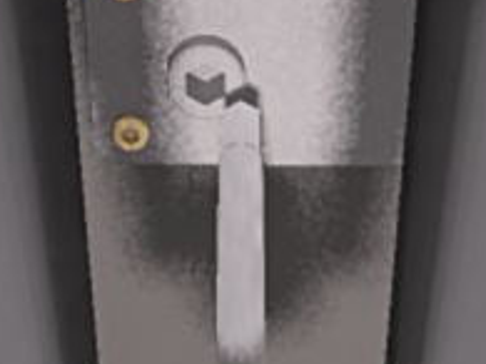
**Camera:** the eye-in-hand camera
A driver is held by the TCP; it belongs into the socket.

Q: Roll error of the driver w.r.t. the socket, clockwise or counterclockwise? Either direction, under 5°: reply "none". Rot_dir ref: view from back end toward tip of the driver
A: none
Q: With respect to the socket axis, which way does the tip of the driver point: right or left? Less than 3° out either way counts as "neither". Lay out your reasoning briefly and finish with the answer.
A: Tip at [240, 118]
30 mm back along its center line: [240, 265]
If it were straight, that would be at [244, 265]
The difference has a component of 3.8 px left
At about 9.04 px/mm, that's 3.8 / 9.04 = 0.4 mm
Its back end leans asin(0.4 / 30) = 1° that way, so its tip points right
=> neither
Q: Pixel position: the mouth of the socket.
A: [205, 84]
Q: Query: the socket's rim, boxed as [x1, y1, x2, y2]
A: [185, 64, 226, 104]
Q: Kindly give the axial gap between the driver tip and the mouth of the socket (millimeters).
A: 7.9
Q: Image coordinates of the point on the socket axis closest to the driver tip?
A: [205, 118]
